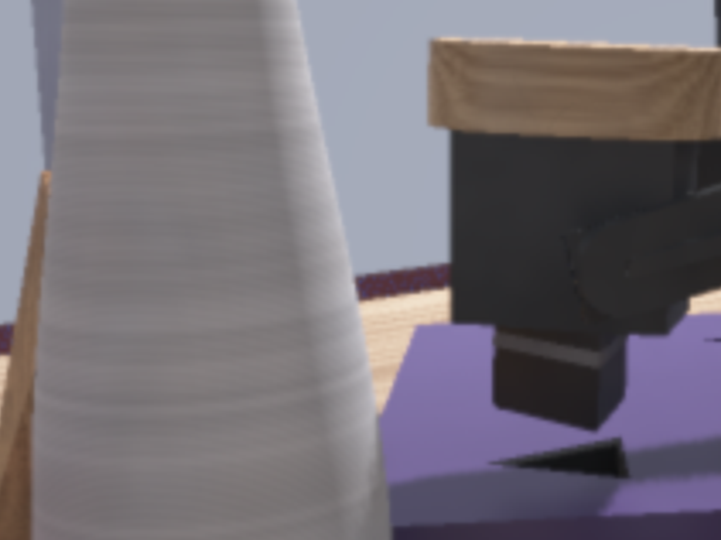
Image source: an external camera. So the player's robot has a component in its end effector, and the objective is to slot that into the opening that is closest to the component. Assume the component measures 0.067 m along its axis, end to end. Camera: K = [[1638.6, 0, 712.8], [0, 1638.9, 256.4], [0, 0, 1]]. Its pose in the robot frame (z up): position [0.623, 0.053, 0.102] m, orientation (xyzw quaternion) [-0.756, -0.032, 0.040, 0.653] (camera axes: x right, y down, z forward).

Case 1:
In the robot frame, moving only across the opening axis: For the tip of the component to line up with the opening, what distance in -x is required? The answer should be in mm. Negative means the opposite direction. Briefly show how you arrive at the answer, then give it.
Move right ≈ 0.9 mm, along [0.98, 0.19, 0.00]
Move away from the camera ≈ 4.3 mm, along [-0.19, 0.98, 0.00]
x: 0.9 × 0.98 + 4.3 × -0.19 = 0.1 mm
Answer: -0.1

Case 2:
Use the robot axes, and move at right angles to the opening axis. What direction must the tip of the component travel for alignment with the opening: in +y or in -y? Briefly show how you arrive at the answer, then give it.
Move right ≈ 0.9 mm, along [0.98, 0.19, 0.00]
Move away from the camera ≈ 4.3 mm, along [-0.19, 0.98, 0.00]
y: 0.9 × 0.19 + 4.3 × 0.98 = 4.4 mm
Answer: +y

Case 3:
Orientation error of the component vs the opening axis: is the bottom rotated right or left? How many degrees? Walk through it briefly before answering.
Bottom at (571, 413)
50 mm back along its center line: (579, 140)
If it were straight, that would be at (562, 140)
The difference has a component of 16.3 px right
At about 5.63 px/mm, that's 16.3 / 5.63 = 2.9 mm
Its back end leans asin(2.9 / 50) = 3° that way, so its bottom points left
Answer: Left, 3 degrees

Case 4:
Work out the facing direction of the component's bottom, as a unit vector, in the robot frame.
[-0.06, -0.01, -1.00]

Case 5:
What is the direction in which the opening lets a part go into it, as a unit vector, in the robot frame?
[0.00, 0.00, -1.00]

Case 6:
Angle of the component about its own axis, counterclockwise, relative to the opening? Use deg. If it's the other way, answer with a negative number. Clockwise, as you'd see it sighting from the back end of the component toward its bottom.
-14

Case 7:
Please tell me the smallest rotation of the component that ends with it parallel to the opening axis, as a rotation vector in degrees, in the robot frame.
[0, -3, 0]
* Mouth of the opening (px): (578, 459)
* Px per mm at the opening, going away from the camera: 1.4
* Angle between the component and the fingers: 74 degrees
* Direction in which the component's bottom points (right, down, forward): [-0.04, 0.99, 0.14]
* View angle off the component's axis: 76 degrees
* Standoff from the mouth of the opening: 9.7 mm
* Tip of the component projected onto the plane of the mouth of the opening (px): (573, 465)
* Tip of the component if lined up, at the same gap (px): (576, 408)
